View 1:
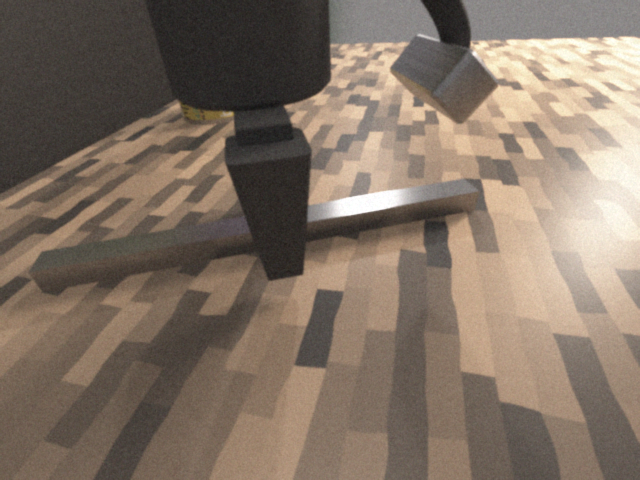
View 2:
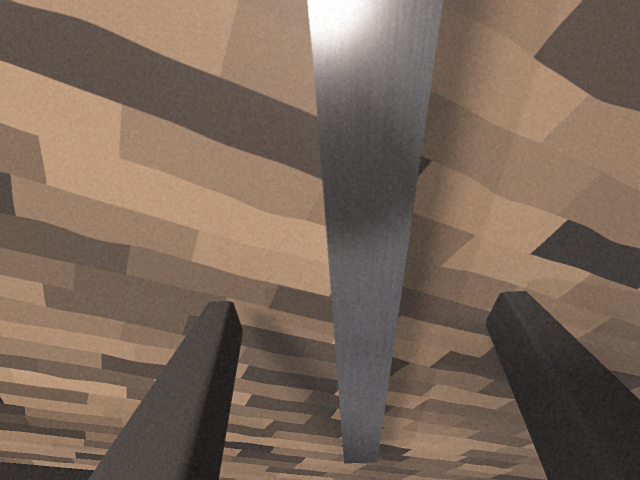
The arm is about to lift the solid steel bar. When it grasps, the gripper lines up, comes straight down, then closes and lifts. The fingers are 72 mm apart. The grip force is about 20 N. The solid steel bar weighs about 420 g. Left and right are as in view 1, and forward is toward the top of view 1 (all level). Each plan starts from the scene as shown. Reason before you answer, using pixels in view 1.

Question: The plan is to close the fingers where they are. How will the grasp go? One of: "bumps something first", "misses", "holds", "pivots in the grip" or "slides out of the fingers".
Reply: Open fingertips: (270, 197) and (284, 270)
Their height above the table: 7 mm
Way in: clear.
The fingers overlap it by 6 mm from their tips.
Width at the pads: 16 mm
Once gripped, the pads press on it head-on.
Weight: about 420 g
Center of mass: (276, 229), 0 mm horizontally from the middle of where it's gripped
The pads can hold that.
Answer: holds

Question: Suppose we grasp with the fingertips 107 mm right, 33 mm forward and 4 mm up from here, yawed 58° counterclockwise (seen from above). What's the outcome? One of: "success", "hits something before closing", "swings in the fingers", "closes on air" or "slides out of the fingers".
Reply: Open fingertips: (394, 178) and (517, 192)
Their height above the table: 11 mm
Way in: clear.
The fingers overlap it by 2 mm from their tips.
They meet a corner or a slope.
That's too steep for friction to hold.
Answer: slides out of the fingers
